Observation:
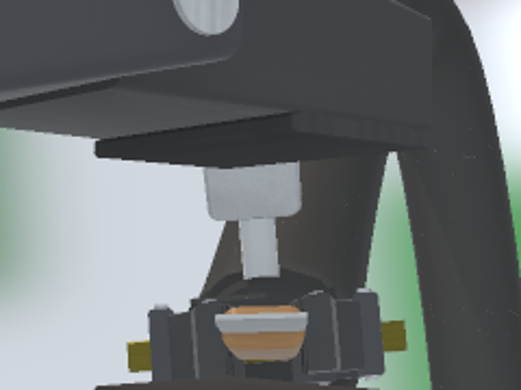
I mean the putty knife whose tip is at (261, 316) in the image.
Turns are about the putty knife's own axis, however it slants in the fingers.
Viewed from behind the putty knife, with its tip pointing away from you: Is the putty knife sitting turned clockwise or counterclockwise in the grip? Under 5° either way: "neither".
neither

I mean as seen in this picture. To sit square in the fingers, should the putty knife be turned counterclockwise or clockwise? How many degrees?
Counterclockwise, 3.1°
